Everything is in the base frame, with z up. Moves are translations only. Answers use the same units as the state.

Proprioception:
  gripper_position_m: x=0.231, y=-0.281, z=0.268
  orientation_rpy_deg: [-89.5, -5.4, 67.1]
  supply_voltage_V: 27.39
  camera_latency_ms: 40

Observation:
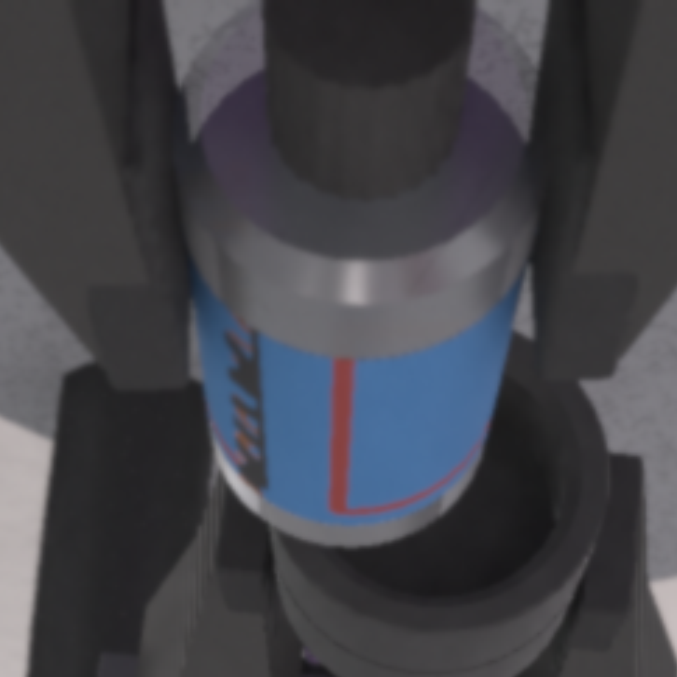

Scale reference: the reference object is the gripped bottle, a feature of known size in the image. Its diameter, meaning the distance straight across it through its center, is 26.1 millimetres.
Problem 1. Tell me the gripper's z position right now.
0.268 m
